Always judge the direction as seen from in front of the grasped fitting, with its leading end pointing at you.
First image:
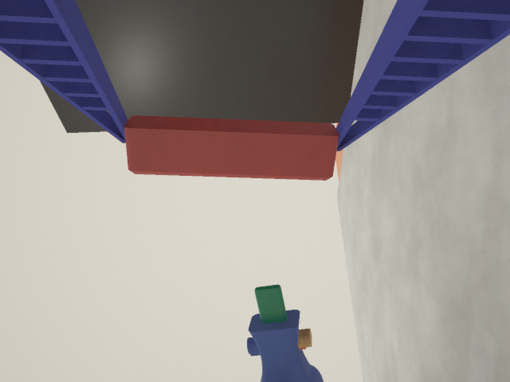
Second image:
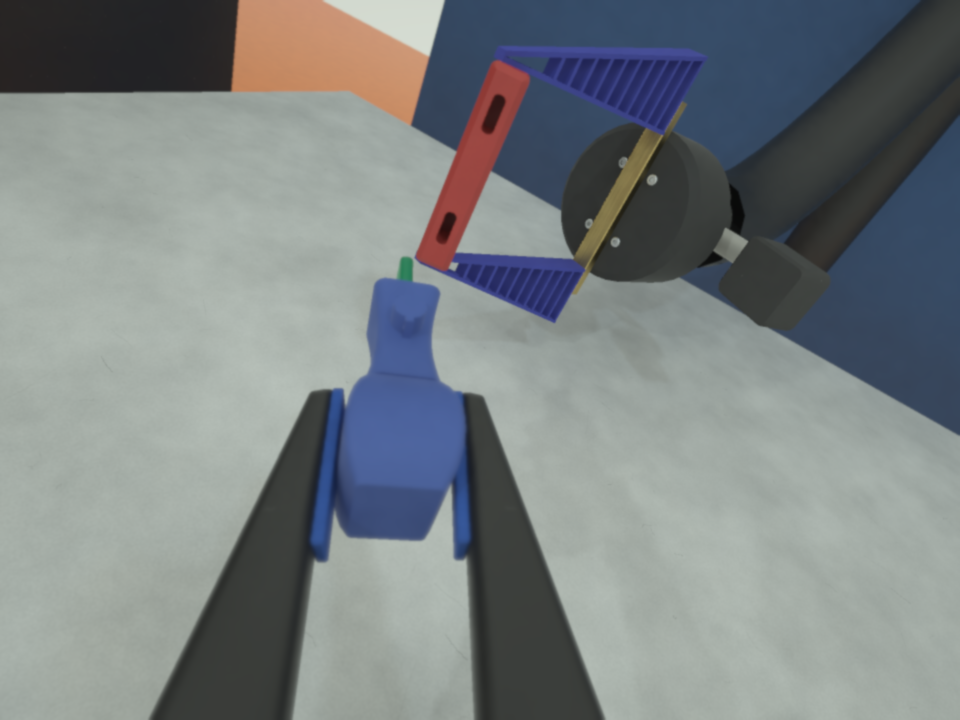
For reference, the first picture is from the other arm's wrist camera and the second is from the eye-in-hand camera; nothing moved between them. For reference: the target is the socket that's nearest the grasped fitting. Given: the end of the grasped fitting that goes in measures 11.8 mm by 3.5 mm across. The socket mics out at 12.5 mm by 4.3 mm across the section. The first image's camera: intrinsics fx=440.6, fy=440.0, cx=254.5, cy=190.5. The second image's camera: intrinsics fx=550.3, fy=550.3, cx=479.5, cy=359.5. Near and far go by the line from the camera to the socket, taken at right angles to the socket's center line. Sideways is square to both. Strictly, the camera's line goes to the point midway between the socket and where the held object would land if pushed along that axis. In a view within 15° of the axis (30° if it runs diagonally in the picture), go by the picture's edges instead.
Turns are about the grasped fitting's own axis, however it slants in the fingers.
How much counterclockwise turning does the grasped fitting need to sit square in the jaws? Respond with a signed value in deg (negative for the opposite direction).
-8
